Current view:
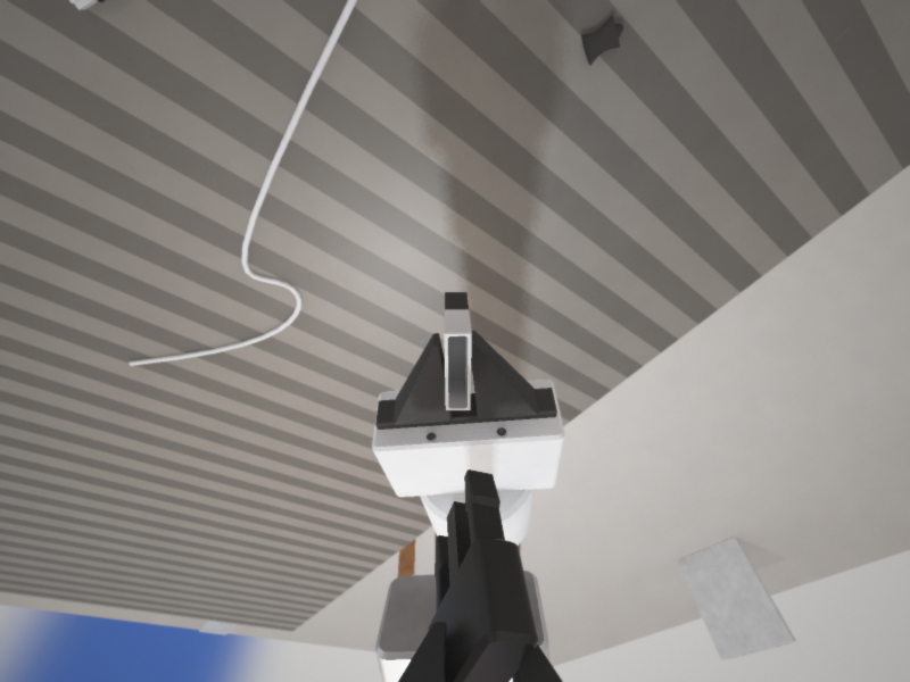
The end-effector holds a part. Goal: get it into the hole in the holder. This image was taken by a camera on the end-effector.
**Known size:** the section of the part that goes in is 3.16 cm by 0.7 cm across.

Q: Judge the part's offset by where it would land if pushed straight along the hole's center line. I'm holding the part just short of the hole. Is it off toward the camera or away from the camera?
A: It's off away from the camera.
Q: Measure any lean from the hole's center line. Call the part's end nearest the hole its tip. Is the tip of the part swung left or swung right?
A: It's swung left.
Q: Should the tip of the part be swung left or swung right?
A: It should be swung right.
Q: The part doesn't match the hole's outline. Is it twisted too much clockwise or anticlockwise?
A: clockwise
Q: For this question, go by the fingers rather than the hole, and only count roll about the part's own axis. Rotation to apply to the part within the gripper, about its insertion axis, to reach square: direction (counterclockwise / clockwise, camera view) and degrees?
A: counterclockwise, 18°
